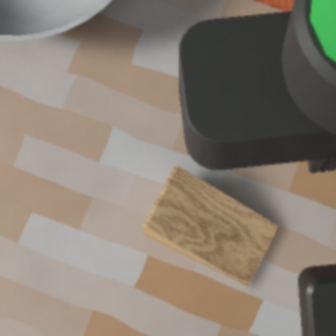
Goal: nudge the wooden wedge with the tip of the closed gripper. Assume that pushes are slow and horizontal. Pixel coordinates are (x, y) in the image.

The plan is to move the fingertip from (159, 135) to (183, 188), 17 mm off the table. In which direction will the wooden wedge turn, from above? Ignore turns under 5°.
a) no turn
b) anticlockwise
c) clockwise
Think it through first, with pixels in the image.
In the image, it goes mostly down.
The center of mass is at (197, 221).
The push's line passes through the center of mass.
Pushing down, through the center of mass, slides it with almost no turn.
Answer: a
